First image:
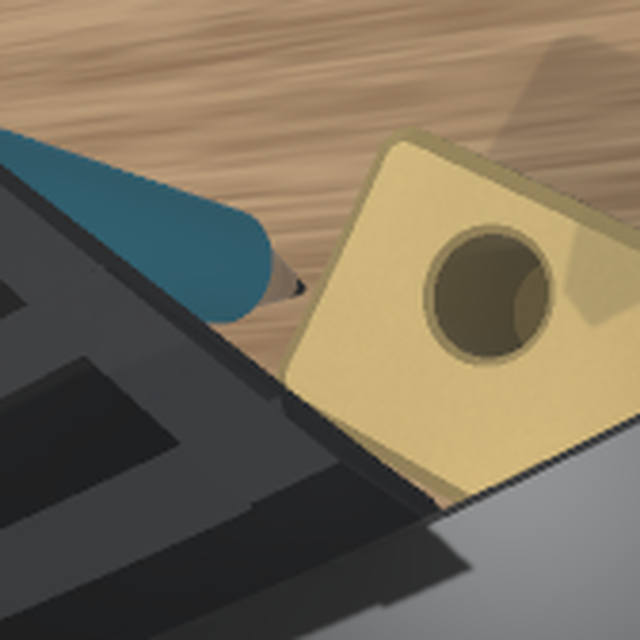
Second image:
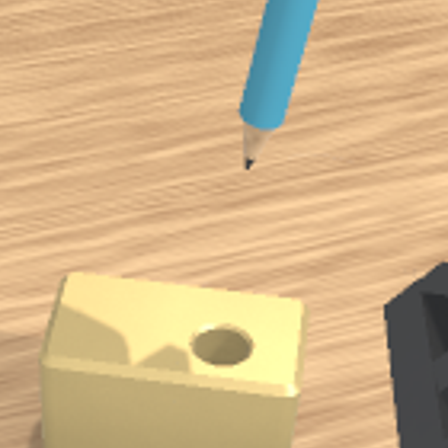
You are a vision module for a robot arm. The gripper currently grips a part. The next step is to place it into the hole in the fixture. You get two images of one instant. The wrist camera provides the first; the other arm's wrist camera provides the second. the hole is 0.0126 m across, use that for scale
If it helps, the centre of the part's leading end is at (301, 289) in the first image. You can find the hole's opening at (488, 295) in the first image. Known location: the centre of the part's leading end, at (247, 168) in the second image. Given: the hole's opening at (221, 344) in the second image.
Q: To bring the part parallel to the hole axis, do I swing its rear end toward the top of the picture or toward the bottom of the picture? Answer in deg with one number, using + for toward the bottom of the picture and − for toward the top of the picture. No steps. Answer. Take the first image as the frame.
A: 3
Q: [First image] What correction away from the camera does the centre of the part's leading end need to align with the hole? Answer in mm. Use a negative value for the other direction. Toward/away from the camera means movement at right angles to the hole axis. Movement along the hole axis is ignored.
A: -2.1
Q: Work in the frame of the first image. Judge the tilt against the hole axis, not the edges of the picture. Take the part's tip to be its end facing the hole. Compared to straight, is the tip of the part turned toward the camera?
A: Yes
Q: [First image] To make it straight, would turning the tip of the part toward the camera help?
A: No
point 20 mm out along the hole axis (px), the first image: (424, 281)
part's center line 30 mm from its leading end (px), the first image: (82, 225)
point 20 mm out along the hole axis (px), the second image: (229, 271)
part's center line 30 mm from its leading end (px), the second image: (285, 28)
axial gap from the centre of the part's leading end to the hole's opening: 43.0 mm
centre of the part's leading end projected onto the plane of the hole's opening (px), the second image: (229, 335)
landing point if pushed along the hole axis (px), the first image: (463, 317)
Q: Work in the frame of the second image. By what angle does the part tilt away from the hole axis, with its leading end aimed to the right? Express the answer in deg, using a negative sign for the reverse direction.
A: -8
